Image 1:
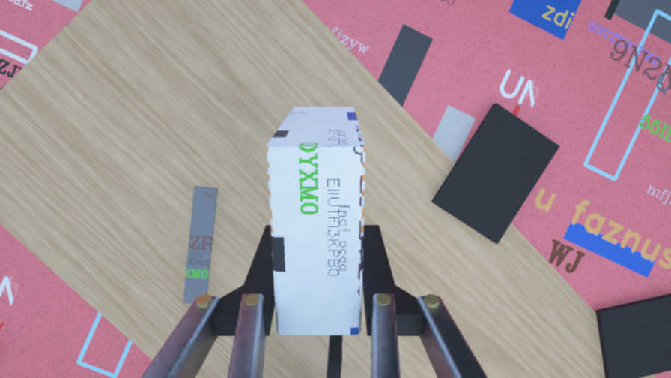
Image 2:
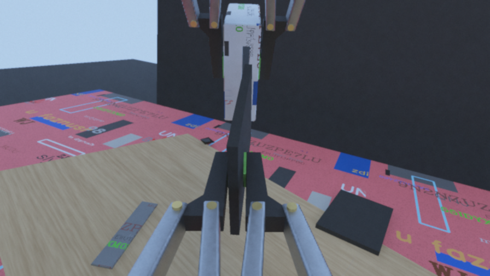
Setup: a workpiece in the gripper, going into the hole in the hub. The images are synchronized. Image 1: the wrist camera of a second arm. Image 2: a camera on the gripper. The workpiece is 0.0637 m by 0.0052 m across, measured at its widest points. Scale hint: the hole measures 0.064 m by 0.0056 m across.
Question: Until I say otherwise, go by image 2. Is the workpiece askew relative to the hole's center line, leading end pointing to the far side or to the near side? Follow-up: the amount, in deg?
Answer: 0 degrees
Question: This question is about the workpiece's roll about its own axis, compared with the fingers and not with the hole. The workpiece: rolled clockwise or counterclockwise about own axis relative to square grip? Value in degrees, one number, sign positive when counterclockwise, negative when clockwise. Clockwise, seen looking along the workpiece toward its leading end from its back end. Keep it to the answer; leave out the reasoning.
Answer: 0
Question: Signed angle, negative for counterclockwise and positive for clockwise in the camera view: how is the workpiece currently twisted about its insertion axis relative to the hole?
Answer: -2°
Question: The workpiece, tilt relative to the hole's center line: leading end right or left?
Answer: right
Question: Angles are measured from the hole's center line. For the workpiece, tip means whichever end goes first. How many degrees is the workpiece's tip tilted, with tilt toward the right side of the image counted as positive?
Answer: 4°
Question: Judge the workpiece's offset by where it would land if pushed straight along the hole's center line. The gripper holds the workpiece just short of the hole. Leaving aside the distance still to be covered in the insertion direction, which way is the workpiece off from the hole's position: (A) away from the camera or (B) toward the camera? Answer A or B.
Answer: A
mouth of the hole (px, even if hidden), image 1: [330, 263]
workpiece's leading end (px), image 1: [337, 312]
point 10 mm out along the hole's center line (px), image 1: [330, 283]
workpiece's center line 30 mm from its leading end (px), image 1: [333, 364]
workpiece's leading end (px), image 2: [248, 104]
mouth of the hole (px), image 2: [244, 84]
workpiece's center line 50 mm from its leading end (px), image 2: [241, 144]
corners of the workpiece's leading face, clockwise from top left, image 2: [244, 63], [252, 64], [250, 138], [244, 138]
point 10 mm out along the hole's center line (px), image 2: [244, 90]
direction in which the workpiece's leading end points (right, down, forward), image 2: [0.09, -0.59, 0.80]
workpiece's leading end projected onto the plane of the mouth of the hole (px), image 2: [248, 87]
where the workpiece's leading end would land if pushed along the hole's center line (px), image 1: [337, 260]
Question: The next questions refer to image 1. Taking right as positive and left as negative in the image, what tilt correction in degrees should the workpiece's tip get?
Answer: -4°
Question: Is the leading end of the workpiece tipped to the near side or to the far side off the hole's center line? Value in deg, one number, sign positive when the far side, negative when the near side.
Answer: 0
